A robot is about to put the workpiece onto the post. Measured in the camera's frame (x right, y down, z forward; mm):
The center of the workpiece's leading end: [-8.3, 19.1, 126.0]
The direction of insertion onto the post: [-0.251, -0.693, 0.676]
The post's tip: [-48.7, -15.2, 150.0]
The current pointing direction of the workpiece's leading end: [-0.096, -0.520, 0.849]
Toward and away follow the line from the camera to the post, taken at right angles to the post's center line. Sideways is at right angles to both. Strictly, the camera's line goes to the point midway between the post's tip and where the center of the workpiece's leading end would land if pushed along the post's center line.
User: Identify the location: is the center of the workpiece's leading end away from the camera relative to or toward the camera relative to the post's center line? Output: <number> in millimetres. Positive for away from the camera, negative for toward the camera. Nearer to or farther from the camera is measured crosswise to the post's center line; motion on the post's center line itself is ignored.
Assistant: 5.7
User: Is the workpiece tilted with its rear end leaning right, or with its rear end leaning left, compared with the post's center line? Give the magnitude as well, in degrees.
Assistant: left, 9.1°
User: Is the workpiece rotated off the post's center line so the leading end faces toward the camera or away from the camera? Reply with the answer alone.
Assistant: away
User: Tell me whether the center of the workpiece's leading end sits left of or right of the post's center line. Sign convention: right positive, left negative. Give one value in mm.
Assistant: 28.9
